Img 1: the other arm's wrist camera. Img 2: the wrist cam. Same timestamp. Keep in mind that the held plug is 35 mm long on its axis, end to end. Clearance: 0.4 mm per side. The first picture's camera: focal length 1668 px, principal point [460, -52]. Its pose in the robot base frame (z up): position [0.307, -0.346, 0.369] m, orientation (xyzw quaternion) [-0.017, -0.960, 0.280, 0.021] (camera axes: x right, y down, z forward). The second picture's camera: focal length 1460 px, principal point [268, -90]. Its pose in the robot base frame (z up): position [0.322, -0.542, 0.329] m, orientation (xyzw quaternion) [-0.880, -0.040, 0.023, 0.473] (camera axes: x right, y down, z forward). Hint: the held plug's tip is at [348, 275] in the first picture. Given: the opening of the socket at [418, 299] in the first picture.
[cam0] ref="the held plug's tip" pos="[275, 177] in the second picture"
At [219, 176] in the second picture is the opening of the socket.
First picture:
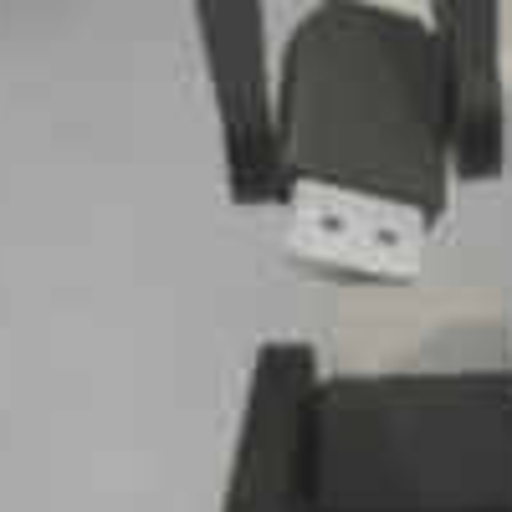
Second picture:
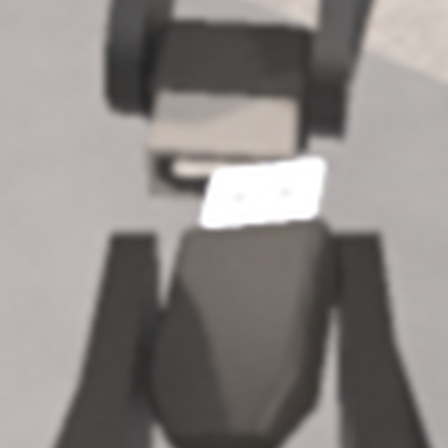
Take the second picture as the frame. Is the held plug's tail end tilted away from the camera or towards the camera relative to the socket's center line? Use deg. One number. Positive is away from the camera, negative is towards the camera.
8
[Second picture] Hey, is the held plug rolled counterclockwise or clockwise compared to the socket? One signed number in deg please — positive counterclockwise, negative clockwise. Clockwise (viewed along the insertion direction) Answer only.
21
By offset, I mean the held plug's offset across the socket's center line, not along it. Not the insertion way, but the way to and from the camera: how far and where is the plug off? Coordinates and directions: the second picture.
3.2 mm too close to the camera
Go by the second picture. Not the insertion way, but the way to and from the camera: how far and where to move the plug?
3.2 mm farther from the camera
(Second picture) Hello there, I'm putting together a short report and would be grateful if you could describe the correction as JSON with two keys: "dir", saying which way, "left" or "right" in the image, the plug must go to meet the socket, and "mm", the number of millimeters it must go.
{"dir": "left", "mm": 6.9}
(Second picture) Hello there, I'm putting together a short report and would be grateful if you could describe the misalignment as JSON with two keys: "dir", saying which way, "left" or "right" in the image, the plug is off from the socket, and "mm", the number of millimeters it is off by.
{"dir": "right", "mm": 6.9}
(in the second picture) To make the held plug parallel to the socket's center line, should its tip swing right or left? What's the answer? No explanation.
Left
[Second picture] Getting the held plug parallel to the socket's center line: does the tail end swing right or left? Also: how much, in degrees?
Right, 4 degrees
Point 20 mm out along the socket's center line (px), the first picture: [412, 131]
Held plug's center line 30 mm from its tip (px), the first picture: [368, 51]
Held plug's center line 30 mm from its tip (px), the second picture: [228, 402]
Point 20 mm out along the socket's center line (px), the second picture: [198, 303]
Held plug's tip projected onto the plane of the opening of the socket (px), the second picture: [276, 166]
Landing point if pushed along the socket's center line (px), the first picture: [349, 292]
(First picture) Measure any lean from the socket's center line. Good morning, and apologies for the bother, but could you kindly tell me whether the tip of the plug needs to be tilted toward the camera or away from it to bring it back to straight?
Away
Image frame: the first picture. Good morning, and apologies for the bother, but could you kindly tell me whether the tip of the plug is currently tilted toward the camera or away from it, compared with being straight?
Toward
